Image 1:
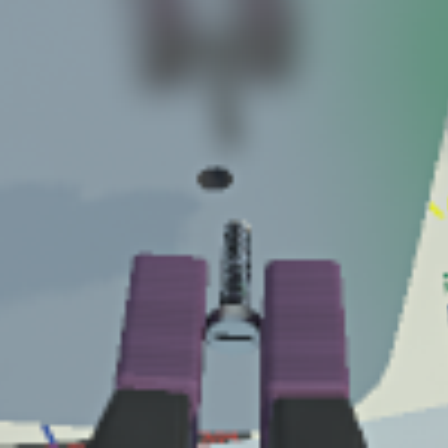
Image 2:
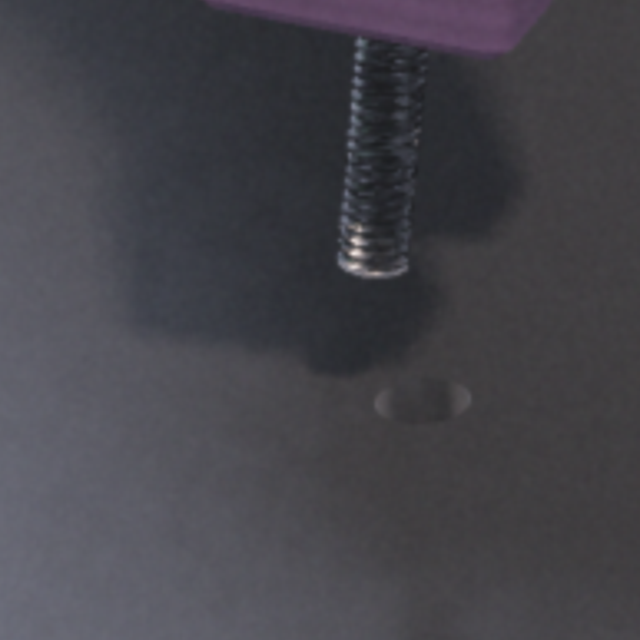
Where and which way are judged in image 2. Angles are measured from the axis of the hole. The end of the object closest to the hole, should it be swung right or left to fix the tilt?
It should be swung right.
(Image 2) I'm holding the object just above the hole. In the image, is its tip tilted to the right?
No
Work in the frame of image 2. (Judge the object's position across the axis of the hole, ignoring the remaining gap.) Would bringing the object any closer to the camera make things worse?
Yes
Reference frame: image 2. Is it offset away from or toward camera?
Toward
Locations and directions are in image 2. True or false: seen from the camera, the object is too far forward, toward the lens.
True
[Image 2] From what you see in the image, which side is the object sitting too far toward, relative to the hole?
The left
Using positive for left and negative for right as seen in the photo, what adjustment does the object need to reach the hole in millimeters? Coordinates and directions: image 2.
-2 mm
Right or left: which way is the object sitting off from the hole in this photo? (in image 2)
left
